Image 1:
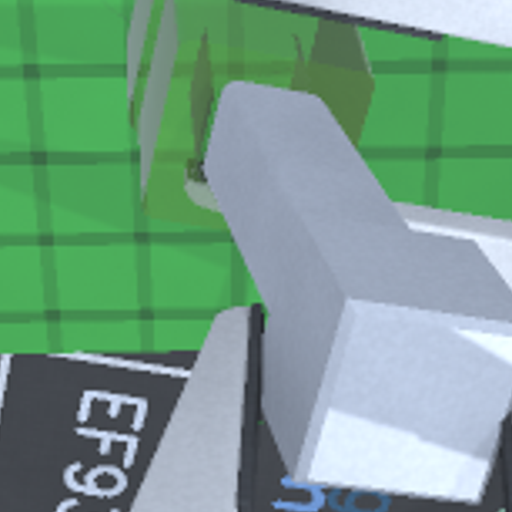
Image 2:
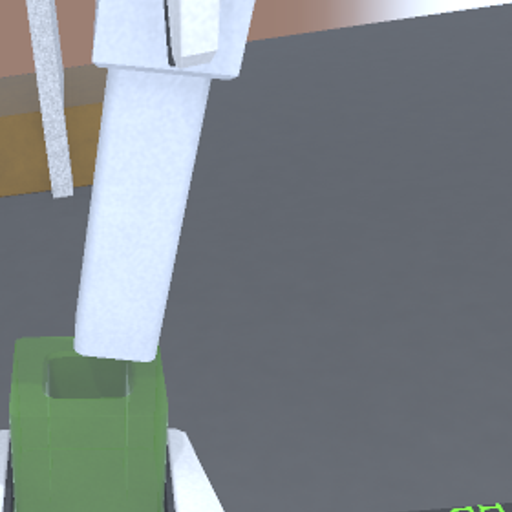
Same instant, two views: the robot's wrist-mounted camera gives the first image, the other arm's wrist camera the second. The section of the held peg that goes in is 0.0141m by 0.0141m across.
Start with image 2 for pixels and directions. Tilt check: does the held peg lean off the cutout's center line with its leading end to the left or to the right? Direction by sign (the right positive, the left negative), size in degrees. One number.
-7

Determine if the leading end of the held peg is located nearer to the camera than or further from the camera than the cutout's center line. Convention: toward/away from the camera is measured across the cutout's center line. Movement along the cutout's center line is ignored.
further

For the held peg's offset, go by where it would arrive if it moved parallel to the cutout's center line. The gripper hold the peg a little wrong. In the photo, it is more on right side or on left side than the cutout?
Right side

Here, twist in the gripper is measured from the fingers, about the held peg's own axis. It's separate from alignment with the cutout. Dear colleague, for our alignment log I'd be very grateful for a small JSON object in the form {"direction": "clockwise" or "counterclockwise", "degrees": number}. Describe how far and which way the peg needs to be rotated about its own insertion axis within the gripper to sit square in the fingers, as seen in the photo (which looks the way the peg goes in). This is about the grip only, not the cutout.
{"direction": "counterclockwise", "degrees": 17}

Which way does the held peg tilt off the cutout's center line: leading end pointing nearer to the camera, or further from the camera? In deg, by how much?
6° further

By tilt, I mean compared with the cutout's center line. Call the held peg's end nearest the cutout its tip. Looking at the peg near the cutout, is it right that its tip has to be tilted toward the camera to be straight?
Yes

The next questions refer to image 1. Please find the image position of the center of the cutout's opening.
(257, 146)

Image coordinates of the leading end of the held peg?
(263, 138)

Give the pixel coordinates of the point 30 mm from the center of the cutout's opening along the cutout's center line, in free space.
(275, 258)

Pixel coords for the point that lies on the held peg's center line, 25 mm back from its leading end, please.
(306, 213)

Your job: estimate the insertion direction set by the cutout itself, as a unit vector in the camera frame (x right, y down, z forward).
[-0.08, -0.51, 0.86]

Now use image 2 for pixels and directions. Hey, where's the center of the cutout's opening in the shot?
(87, 373)

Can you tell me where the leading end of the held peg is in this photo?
(114, 334)

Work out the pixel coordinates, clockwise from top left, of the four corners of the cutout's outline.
(47, 353), (125, 352), (129, 395), (46, 396)

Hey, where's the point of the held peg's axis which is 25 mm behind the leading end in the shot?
(135, 207)

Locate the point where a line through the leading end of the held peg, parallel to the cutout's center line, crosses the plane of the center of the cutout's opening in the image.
(114, 370)

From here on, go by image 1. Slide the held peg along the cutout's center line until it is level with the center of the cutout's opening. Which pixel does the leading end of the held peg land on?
(259, 113)
